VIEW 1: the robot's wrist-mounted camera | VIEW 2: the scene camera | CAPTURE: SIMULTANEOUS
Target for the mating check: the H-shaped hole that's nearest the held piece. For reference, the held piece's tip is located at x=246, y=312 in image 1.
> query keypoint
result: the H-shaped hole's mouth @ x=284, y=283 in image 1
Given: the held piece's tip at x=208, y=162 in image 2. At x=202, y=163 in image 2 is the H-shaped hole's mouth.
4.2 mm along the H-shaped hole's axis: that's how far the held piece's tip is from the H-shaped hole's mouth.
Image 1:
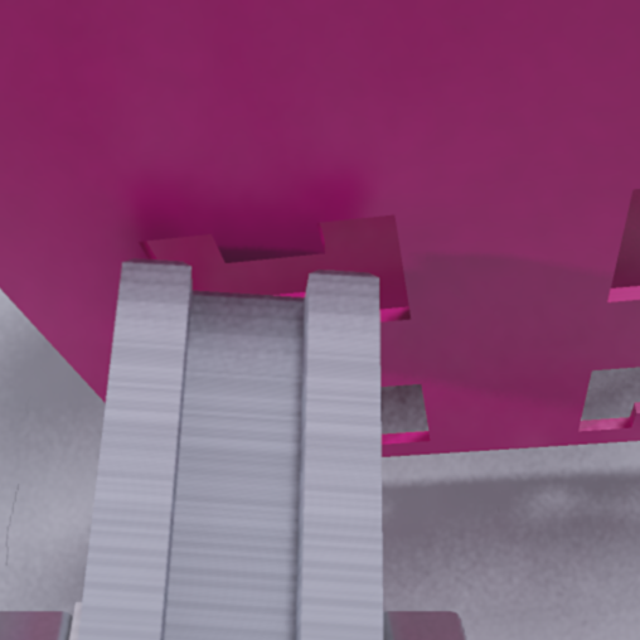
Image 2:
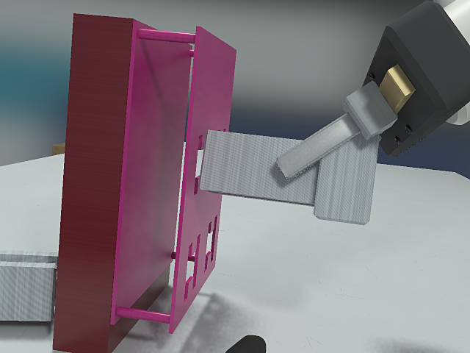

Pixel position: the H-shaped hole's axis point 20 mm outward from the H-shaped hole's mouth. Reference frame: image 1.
x=289, y=427

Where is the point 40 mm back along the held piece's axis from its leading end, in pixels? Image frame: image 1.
x=229, y=632

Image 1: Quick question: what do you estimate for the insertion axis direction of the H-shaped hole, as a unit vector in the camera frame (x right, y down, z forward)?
[0.00, -0.86, 0.50]

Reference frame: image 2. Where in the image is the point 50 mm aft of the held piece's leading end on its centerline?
x=299, y=173

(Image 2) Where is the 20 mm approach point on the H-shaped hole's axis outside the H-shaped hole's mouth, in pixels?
x=237, y=167

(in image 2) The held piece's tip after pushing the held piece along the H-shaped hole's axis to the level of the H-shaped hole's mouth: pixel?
x=200, y=161

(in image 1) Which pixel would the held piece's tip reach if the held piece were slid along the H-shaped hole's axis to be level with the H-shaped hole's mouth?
x=246, y=283

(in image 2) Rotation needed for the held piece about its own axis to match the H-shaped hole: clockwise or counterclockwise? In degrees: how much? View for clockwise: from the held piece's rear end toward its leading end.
counterclockwise, 13°

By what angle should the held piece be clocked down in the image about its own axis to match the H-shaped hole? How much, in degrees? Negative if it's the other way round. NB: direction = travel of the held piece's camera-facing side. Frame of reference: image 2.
13

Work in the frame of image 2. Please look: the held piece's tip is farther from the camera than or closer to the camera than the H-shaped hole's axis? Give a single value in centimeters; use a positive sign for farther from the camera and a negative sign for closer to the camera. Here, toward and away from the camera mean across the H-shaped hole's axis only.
-0.51

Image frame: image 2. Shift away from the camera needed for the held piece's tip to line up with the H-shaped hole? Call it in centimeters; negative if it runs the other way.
0.51

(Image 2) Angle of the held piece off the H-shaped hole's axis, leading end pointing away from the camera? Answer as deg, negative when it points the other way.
4

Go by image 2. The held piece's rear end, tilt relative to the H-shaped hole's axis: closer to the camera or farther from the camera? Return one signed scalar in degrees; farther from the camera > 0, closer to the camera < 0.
-4

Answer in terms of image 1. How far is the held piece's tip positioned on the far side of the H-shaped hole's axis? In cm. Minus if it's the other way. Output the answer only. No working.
-0.04
